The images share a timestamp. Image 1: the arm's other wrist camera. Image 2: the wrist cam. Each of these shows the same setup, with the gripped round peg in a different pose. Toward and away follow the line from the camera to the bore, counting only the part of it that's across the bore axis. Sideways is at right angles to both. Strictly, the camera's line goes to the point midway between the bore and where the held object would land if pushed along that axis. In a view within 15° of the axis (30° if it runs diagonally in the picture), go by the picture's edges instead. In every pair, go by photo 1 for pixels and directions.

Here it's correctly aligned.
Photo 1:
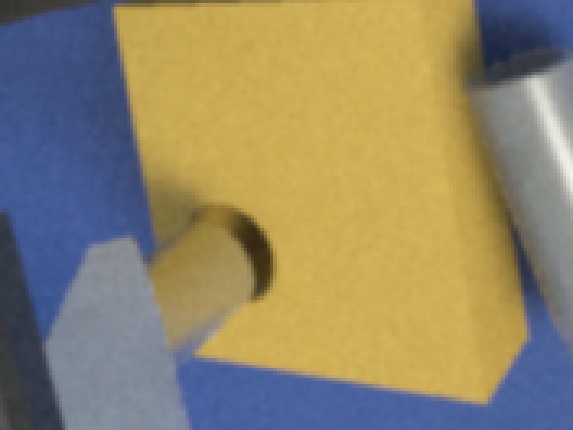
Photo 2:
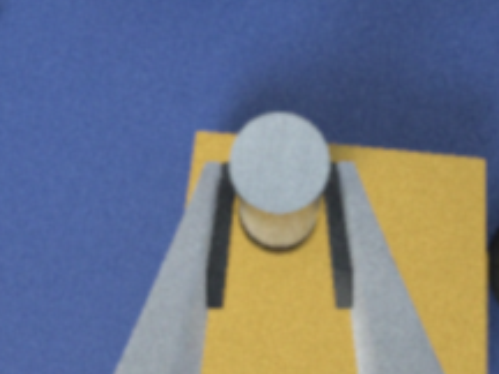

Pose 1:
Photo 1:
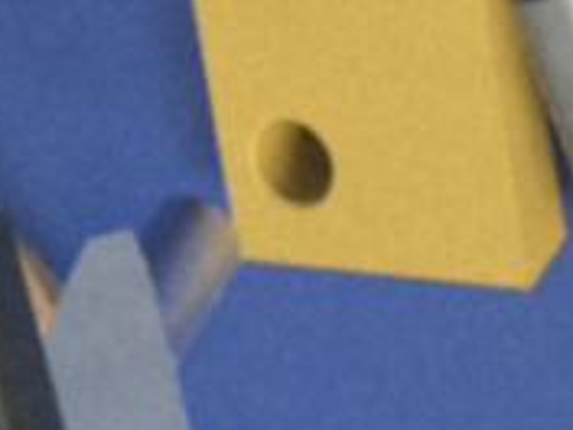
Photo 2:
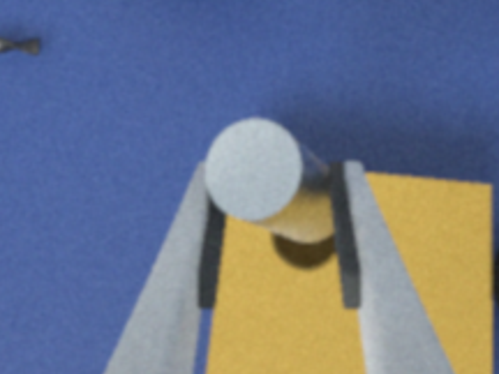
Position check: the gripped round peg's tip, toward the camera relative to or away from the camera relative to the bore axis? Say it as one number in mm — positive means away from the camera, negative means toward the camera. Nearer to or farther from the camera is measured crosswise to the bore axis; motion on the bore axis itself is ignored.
1.7
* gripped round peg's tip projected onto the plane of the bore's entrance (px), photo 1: (283, 167)

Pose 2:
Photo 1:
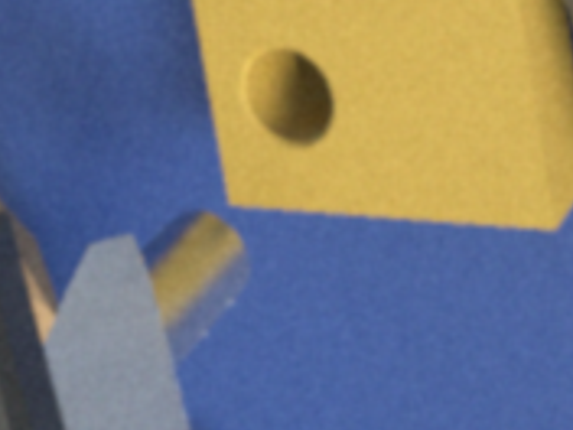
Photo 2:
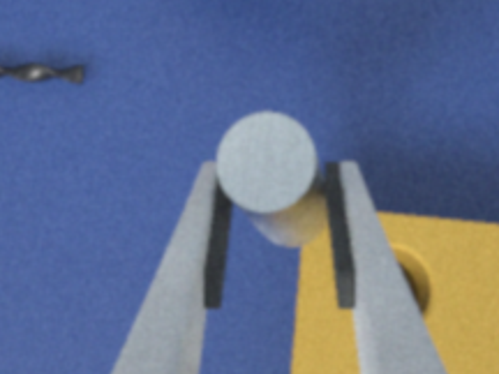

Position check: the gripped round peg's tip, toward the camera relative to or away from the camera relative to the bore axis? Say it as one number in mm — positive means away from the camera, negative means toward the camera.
19.9
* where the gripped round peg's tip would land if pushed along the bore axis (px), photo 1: (244, 222)

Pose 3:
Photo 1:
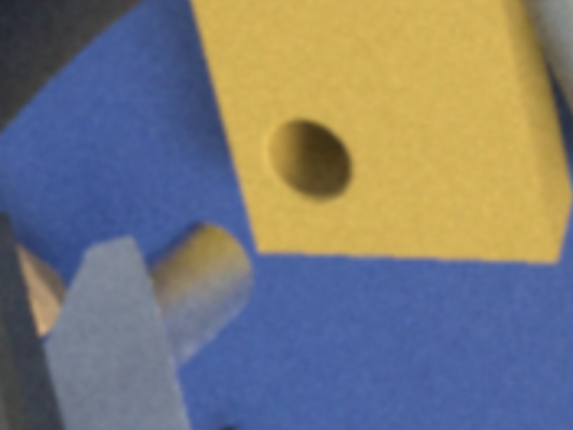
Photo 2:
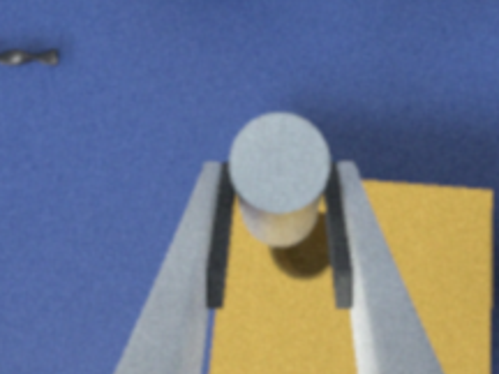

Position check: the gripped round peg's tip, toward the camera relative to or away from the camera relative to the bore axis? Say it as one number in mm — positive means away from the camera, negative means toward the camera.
4.2
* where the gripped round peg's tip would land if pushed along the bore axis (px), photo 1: (279, 166)

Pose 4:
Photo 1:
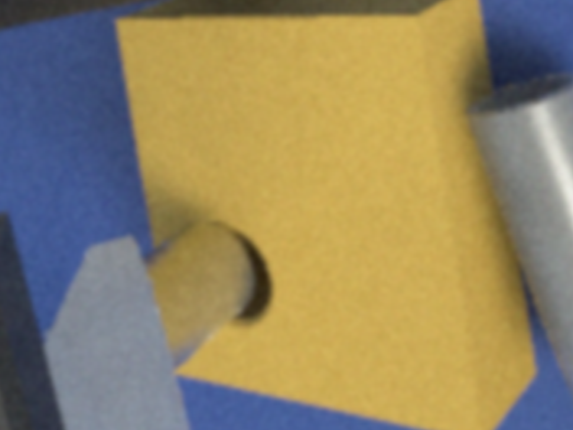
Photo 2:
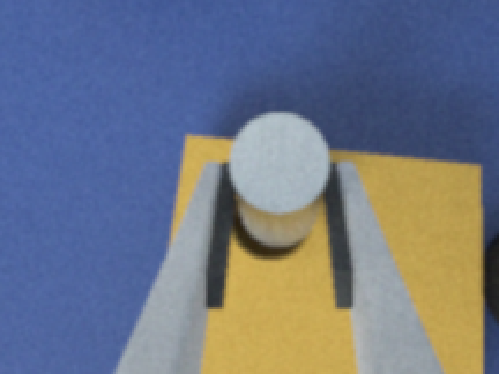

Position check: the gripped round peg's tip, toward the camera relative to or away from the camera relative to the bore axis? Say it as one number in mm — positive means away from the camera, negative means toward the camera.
0.6
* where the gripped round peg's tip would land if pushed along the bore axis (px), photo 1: (216, 264)
